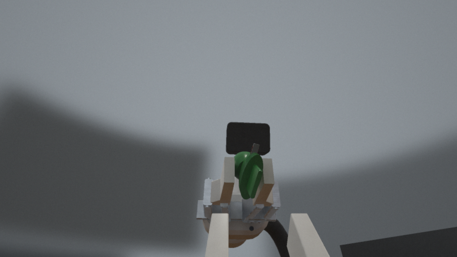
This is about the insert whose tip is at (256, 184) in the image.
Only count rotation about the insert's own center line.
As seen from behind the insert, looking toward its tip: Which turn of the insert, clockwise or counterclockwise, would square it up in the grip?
Clockwise
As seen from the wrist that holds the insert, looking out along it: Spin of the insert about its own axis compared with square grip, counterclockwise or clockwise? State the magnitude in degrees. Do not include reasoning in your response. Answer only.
15° counterclockwise
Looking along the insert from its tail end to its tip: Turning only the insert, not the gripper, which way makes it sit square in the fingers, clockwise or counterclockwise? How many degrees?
15° clockwise
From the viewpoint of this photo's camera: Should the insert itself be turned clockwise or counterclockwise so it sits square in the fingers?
Counterclockwise
